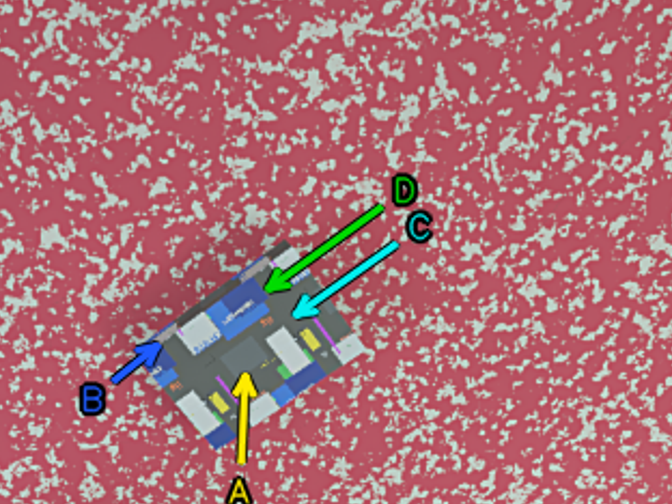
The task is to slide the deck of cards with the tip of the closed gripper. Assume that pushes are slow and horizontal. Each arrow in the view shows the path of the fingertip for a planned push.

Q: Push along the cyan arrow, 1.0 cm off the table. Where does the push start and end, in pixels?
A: From (395, 244) to (296, 314)

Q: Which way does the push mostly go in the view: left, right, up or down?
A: left

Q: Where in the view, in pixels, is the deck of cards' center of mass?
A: (249, 347)

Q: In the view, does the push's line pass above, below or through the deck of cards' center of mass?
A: Through it

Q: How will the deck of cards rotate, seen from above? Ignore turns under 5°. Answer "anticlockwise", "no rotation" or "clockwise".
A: no rotation
